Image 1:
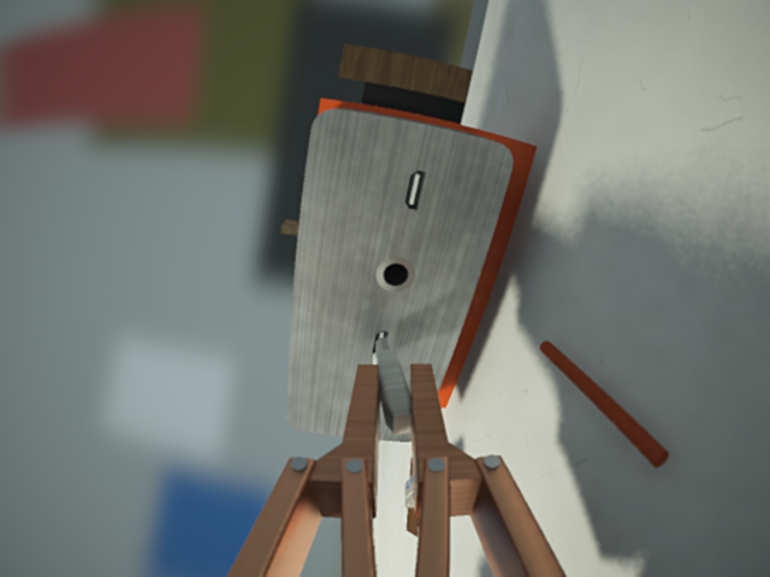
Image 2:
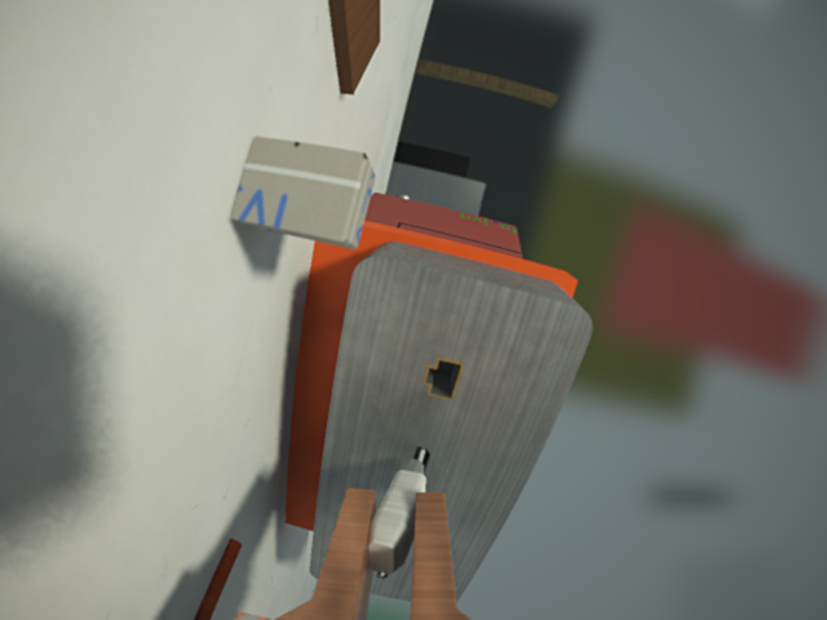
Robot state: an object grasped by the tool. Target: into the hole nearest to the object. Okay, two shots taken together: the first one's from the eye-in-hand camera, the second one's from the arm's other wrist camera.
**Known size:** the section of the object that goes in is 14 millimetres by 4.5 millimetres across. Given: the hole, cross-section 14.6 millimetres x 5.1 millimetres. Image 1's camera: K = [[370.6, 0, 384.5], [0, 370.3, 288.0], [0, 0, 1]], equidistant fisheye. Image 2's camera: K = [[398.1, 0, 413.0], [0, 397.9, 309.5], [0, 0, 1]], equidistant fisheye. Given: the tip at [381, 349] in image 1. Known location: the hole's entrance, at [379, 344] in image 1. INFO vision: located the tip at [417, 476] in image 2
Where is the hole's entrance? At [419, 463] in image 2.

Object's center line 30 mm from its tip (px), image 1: [396, 403]
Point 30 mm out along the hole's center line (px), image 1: [381, 392]
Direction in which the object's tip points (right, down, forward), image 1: [-0.19, -0.54, 0.82]
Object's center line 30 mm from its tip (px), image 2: [392, 534]
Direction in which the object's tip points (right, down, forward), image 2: [0.24, -0.20, 0.95]
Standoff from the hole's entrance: 5 mm
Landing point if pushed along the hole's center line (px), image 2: [418, 466]
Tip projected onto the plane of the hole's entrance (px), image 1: [380, 342]
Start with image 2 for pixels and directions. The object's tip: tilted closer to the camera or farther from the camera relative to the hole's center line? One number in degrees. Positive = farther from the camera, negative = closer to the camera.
4.6
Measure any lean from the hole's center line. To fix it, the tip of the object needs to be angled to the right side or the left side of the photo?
It needs to be angled to the left side.
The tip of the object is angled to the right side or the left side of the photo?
It is angled to the right side.
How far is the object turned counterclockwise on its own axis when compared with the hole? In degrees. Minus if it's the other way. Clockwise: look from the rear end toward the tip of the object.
12.1
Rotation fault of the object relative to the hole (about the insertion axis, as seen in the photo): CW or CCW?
CCW
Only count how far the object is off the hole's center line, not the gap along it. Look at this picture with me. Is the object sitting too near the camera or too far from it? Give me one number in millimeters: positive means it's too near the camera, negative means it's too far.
-1 mm
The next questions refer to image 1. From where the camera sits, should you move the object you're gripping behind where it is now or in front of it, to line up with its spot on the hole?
Behind
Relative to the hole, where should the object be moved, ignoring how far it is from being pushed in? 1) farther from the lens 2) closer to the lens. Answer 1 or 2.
1
